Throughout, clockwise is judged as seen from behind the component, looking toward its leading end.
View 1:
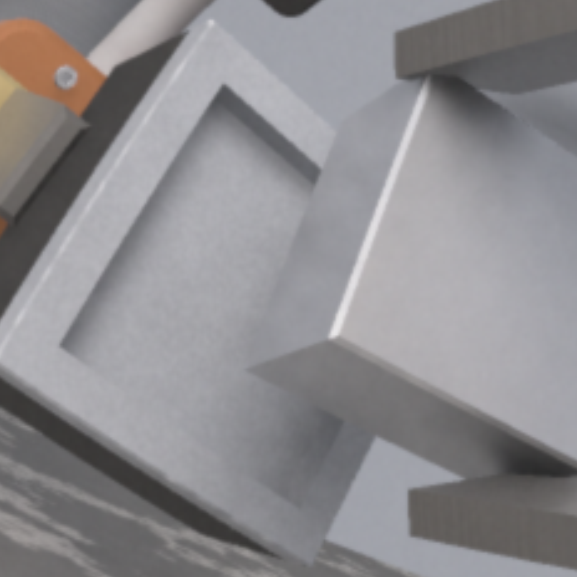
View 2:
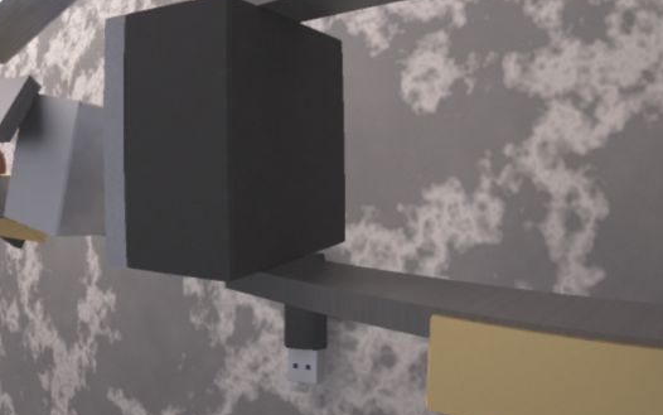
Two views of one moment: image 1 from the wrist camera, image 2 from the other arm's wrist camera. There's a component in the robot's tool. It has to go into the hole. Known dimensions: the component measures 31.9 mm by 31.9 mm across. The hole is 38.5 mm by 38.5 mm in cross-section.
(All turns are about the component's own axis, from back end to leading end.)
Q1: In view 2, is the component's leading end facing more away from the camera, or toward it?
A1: Toward
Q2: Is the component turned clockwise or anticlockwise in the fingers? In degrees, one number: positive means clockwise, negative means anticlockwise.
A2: +29
